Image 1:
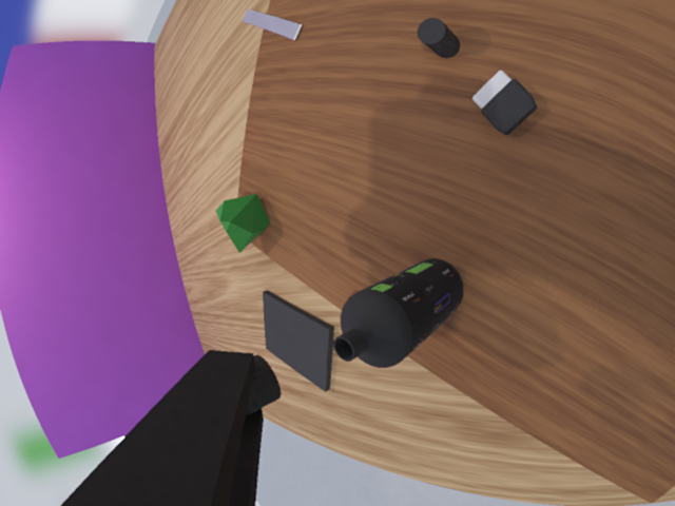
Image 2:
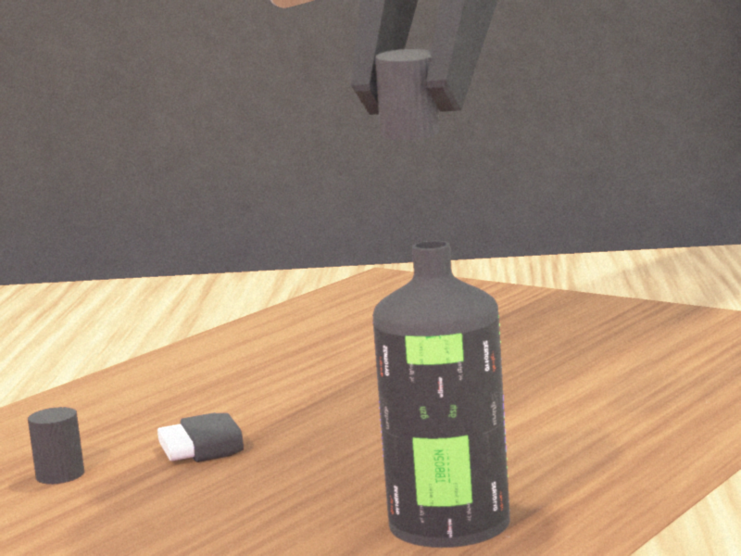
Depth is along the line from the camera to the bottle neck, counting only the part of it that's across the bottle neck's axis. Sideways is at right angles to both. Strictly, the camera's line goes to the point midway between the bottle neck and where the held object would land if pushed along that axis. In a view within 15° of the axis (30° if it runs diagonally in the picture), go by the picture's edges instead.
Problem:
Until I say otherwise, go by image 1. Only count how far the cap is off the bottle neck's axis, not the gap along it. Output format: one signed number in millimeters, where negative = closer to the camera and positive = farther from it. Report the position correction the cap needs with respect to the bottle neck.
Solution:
-1.9
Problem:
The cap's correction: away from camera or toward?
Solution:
Toward the camera.
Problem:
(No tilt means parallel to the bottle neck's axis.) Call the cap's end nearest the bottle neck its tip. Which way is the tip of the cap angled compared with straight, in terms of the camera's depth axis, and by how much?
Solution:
Toward the camera, 5°
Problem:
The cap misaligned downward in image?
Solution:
No
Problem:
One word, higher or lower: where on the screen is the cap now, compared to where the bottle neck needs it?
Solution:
higher
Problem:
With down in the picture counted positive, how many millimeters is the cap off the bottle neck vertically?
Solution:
-5.8 mm
